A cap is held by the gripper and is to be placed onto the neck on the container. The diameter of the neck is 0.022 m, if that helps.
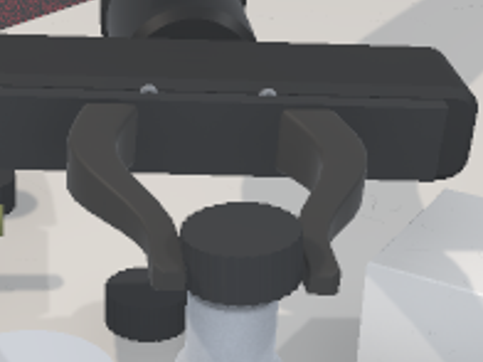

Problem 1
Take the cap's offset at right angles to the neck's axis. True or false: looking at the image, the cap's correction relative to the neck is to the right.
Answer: False
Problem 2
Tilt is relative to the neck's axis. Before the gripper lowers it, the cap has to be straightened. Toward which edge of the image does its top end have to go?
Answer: Right
